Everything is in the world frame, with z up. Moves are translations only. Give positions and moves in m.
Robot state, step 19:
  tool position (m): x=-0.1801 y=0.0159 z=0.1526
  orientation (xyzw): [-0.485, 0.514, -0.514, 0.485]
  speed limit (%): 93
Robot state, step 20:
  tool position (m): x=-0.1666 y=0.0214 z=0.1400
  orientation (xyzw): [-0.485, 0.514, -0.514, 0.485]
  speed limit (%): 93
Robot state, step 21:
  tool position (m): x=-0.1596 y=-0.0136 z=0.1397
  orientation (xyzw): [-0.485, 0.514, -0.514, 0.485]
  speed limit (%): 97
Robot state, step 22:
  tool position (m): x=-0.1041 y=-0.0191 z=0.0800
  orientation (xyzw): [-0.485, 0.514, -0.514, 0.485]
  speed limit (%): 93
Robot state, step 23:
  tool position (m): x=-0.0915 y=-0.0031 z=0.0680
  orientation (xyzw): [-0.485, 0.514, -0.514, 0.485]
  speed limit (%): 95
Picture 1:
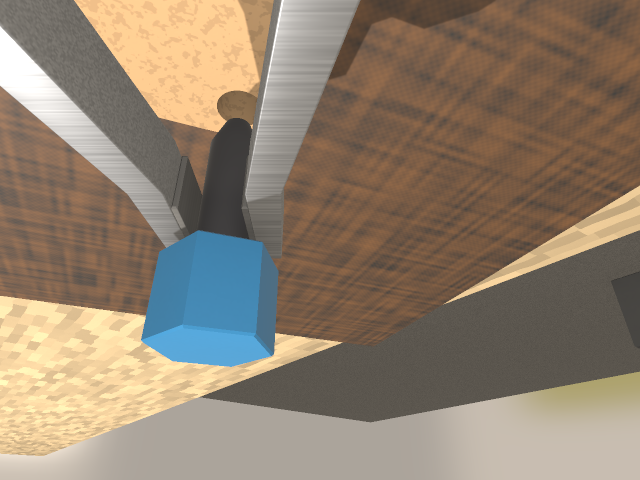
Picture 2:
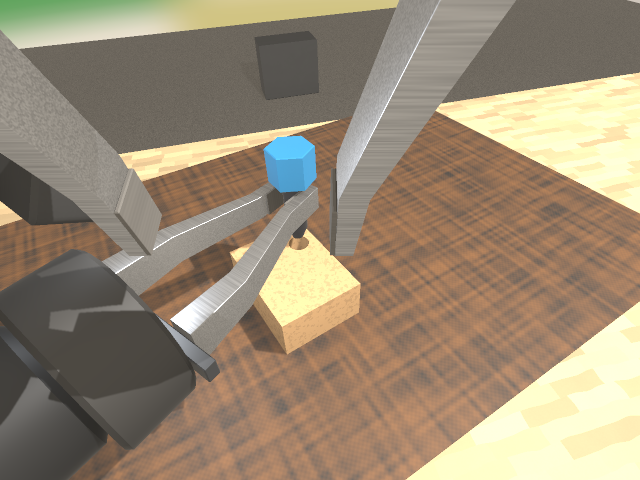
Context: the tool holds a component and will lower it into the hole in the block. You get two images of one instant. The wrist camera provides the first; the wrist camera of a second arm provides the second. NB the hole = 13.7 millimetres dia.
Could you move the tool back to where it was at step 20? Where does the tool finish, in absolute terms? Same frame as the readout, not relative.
x=-0.1666 y=0.0214 z=0.1400
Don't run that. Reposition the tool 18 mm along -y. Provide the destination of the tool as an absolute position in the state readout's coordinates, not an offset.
x=-0.0915 y=-0.0211 z=0.0680
